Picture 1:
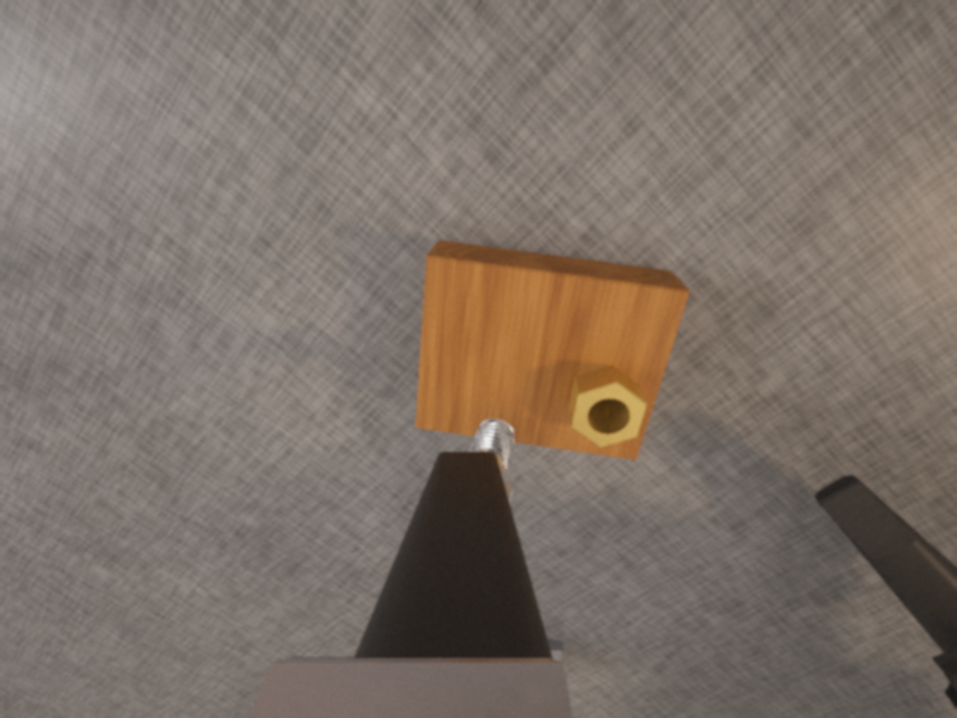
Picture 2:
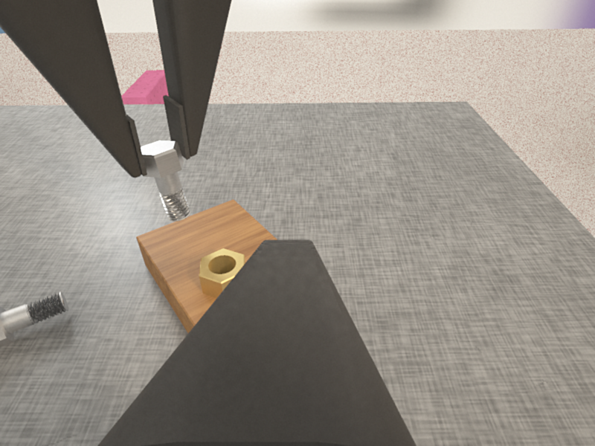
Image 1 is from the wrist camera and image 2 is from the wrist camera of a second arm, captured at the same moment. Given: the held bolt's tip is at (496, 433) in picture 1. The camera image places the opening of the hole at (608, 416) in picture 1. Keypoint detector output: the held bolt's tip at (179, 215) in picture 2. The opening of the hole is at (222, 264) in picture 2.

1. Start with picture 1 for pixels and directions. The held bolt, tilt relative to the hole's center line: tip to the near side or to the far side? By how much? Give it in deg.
0.5° to the near side
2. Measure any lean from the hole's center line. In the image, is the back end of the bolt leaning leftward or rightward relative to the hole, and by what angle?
Leftward, 7.7°
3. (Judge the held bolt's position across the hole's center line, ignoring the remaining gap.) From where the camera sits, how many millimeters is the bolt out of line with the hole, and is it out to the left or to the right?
30.0 mm, to the left
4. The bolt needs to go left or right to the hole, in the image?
Right
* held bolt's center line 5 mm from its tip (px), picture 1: (492, 444)
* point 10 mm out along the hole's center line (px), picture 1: (614, 437)
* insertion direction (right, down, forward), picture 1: [0.09, -0.43, 0.90]
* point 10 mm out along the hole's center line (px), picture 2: (219, 246)
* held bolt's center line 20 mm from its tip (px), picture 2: (166, 175)
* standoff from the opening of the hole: 9.4 mm
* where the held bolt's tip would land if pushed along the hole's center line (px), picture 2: (183, 232)
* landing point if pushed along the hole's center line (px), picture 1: (498, 414)
